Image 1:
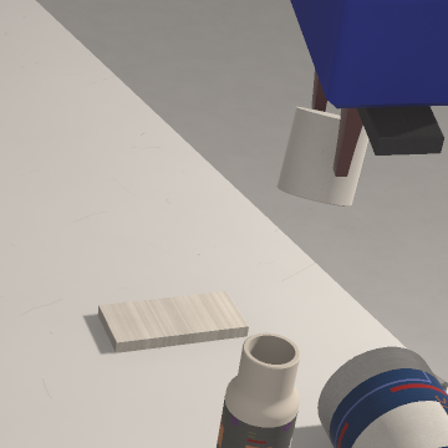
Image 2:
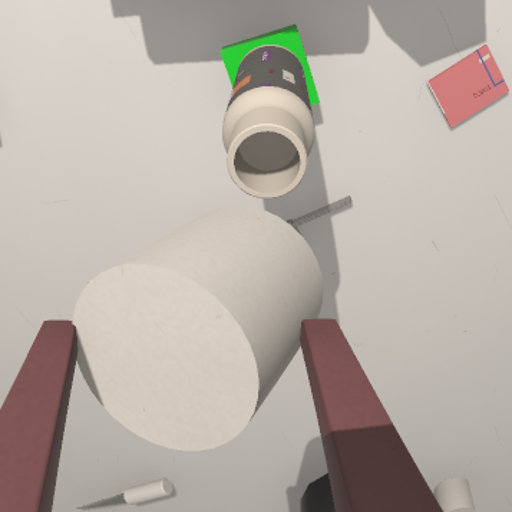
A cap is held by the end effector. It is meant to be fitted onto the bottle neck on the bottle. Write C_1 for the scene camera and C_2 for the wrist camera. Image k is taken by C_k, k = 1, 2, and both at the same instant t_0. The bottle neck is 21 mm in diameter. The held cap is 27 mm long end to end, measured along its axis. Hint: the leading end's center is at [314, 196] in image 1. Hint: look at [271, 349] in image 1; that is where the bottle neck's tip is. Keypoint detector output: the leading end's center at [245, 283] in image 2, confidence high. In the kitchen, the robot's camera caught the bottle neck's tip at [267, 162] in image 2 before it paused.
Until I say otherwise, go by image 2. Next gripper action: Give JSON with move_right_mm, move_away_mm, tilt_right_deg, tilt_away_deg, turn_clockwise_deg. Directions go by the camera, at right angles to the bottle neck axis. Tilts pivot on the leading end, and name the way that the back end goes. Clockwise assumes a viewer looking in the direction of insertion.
{"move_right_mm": 2.4, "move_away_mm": 5.1, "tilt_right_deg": 19, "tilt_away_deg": 10, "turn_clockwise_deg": 0}
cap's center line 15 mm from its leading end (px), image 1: [325, 152]
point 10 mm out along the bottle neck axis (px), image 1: [276, 327]
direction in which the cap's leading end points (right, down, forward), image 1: [-0.23, 0.95, 0.22]
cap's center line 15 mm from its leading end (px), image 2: [202, 322]
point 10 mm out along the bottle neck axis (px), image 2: [266, 178]
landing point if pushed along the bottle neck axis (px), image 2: [259, 143]
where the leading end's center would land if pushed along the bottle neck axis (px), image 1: [284, 345]
